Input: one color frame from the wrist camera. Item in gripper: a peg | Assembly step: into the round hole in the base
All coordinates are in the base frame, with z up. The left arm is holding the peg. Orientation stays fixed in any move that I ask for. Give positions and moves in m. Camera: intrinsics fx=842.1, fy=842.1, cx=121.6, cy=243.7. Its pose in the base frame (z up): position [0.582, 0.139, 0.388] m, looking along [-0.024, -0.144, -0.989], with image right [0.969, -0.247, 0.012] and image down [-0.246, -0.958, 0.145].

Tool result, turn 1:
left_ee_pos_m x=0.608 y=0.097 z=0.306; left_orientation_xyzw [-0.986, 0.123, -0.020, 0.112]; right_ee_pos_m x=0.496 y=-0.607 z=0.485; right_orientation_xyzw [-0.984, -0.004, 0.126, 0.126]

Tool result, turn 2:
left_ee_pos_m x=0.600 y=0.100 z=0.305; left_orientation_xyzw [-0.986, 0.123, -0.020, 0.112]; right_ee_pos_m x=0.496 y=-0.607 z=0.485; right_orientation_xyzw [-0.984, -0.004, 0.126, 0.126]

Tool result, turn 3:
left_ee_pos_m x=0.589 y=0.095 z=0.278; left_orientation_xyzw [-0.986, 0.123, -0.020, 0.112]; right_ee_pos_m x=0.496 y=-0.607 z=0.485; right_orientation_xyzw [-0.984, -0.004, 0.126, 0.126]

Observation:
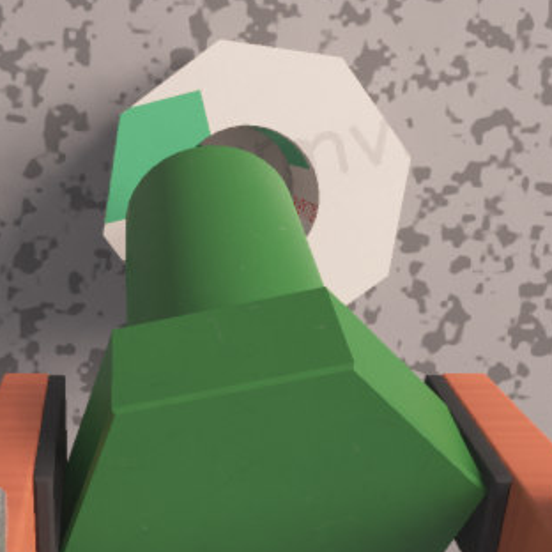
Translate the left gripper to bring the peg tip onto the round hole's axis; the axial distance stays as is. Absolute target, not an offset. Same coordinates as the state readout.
x=0.600 y=0.094 z=0.278

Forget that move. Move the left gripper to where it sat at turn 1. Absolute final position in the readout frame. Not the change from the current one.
x=0.608 y=0.097 z=0.306

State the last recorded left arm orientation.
[-0.986, 0.123, -0.020, 0.112]
